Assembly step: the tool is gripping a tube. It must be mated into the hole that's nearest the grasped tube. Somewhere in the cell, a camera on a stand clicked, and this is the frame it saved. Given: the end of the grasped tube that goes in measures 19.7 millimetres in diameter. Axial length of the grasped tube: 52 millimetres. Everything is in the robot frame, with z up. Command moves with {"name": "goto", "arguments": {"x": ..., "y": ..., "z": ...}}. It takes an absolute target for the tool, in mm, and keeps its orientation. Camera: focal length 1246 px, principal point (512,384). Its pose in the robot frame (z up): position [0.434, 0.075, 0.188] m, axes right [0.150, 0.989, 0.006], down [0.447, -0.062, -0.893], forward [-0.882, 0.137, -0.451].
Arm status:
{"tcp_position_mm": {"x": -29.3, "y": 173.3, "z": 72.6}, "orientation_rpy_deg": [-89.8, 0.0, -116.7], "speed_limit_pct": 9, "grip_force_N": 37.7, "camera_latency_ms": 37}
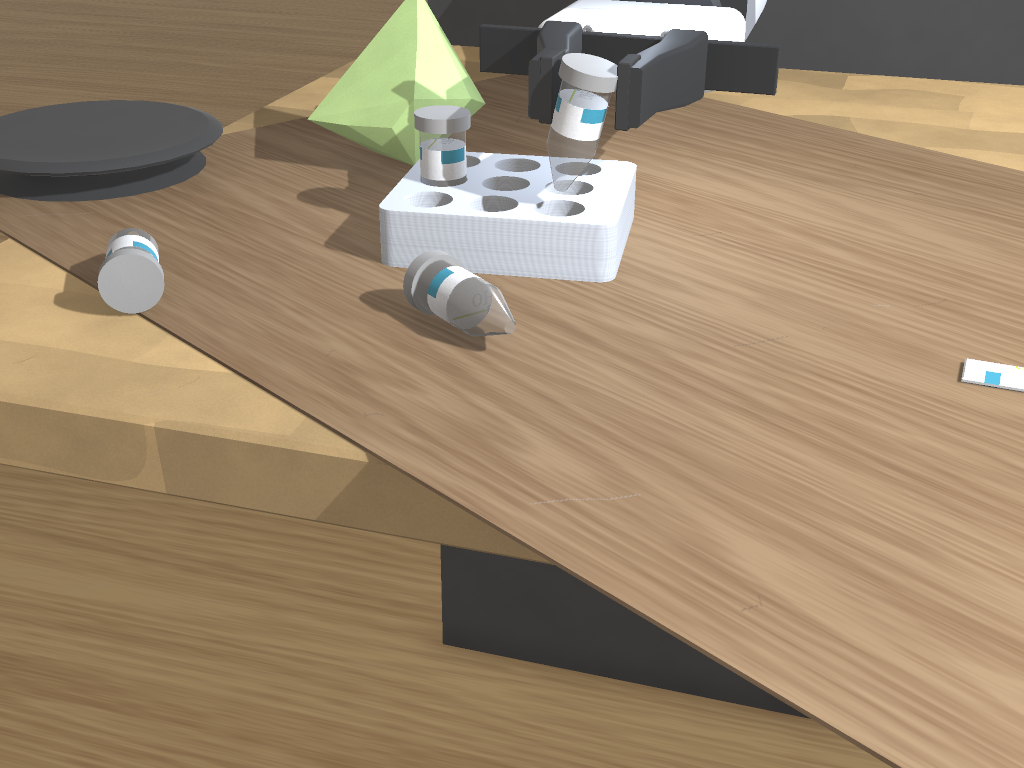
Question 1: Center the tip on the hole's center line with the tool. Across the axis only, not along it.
{"name": "goto", "arguments": {"x": -29.7, "y": 173.2, "z": 72.6}}
